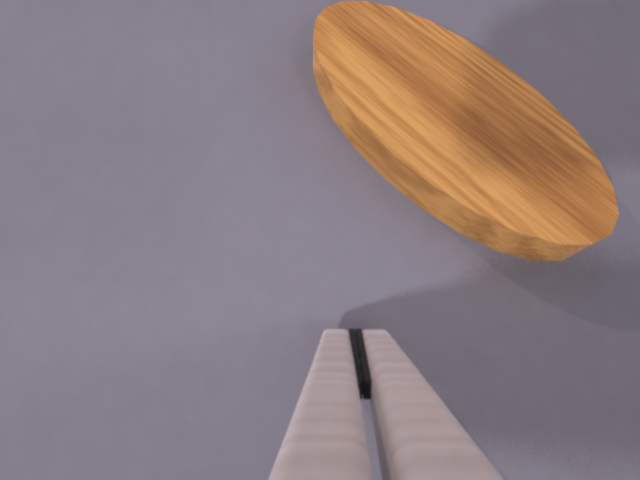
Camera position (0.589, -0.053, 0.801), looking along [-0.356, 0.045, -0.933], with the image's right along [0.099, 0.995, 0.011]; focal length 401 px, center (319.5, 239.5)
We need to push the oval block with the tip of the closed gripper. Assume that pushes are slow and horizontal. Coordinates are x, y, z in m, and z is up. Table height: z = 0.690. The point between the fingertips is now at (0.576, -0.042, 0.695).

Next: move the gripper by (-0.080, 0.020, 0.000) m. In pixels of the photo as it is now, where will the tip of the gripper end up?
(383, 86)

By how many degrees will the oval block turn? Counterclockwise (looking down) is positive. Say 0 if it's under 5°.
-29

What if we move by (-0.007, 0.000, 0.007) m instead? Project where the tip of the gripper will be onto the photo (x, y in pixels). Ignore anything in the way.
(353, 305)
